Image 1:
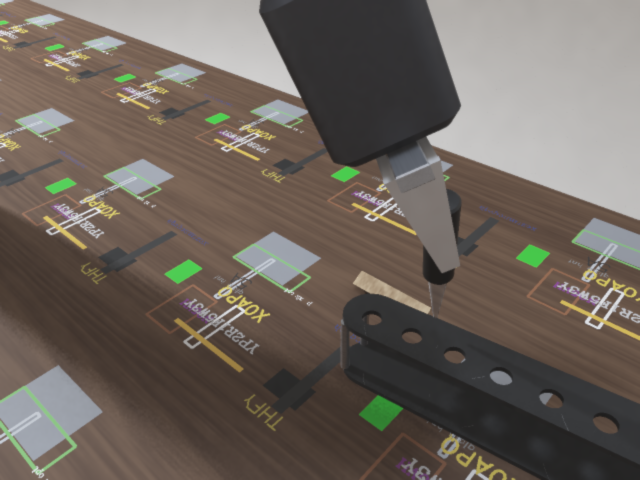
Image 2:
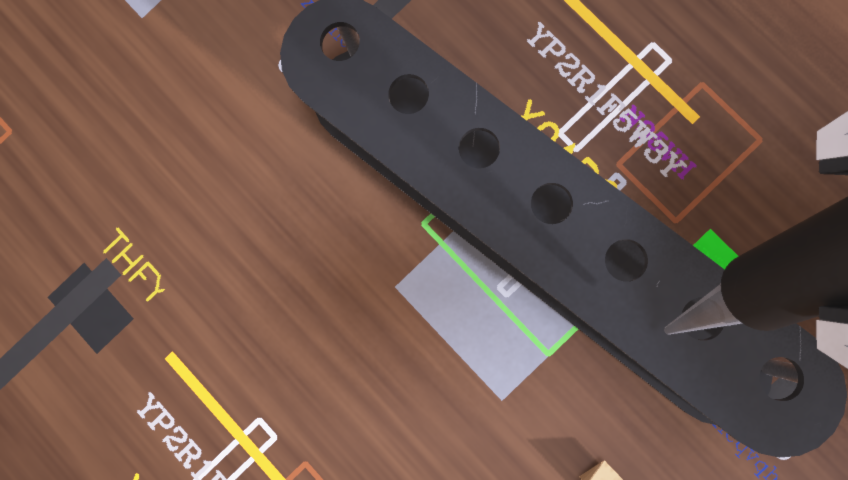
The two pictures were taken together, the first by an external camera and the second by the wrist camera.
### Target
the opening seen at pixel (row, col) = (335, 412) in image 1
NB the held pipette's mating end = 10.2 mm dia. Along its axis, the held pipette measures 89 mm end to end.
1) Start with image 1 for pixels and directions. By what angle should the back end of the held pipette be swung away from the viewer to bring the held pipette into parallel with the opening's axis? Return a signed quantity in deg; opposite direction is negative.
15

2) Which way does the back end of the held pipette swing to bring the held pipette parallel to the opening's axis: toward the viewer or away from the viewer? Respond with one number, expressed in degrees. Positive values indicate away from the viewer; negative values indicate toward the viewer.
15

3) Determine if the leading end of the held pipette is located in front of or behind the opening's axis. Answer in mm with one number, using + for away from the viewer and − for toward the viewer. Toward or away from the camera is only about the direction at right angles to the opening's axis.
6

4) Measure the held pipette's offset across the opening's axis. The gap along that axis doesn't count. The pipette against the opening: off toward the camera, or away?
away

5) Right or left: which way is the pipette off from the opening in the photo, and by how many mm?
Right, 11 mm

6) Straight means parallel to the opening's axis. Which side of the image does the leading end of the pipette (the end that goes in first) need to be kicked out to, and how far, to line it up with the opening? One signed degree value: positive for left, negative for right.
2°

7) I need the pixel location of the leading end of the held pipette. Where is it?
(435, 317)

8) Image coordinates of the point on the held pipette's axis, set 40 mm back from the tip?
(438, 272)

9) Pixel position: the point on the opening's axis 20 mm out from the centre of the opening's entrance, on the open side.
(415, 307)

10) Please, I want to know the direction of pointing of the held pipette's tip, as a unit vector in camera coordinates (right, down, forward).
[0.12, 0.62, 0.77]

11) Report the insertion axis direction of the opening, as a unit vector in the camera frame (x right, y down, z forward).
[0.02, 0.80, 0.60]

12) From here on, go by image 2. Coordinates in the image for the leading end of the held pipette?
(668, 330)

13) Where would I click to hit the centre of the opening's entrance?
(702, 318)

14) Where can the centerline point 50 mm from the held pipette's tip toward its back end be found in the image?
(792, 277)

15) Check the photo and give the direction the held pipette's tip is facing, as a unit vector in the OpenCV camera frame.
[-0.06, 0.31, 0.95]

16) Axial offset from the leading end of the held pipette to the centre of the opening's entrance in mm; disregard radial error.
10 mm

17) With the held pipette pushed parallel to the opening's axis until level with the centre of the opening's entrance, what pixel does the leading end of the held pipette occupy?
(655, 327)

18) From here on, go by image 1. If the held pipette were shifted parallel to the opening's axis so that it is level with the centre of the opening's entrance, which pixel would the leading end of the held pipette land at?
(433, 330)

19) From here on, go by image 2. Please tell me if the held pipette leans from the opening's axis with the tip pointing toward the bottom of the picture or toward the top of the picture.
Down

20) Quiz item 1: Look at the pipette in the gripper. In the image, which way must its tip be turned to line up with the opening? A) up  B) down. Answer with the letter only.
A
